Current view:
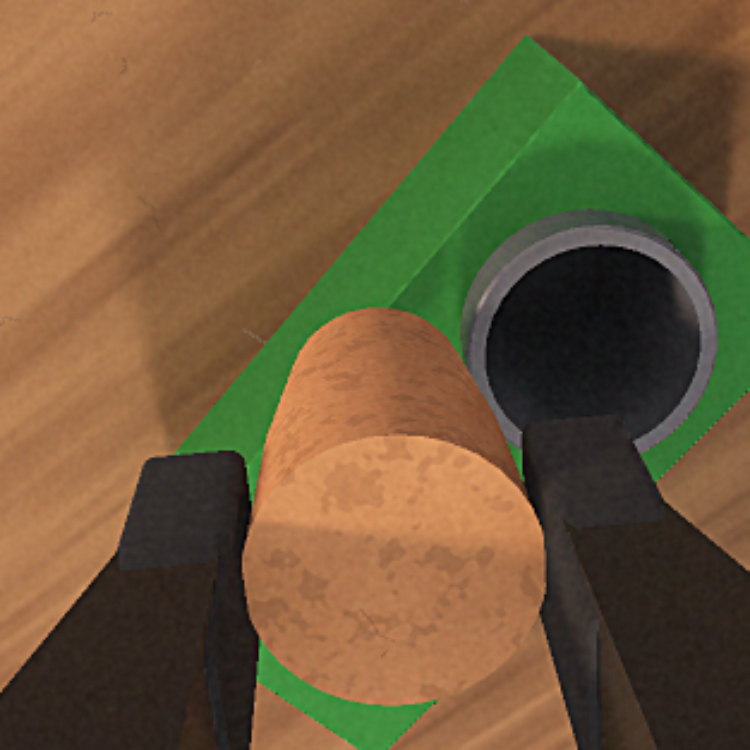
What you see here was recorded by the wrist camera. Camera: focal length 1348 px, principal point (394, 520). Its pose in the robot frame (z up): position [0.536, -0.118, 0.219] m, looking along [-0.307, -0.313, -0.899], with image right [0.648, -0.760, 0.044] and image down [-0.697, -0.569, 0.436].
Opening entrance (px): (593, 352)
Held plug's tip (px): (378, 393)
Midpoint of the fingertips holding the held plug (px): (389, 514)
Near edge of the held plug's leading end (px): (349, 312)
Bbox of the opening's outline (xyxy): [485, 245, 700, 451]
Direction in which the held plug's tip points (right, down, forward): [-0.04, -0.44, 0.90]
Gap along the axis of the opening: 4.0 mm
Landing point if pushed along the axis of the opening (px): (377, 381)

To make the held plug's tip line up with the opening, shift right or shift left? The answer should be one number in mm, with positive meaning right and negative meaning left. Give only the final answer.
+24.7

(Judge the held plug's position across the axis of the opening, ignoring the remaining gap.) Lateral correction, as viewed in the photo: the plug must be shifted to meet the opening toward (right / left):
Right

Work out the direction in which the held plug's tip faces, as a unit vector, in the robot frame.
[0.00, 0.00, -1.00]

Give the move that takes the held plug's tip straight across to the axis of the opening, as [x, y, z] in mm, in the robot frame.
[18.6, -16.9, 0.0]

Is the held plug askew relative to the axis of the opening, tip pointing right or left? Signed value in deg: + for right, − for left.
0

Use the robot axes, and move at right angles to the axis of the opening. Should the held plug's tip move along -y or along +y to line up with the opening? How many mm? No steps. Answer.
-y, 16.9 mm
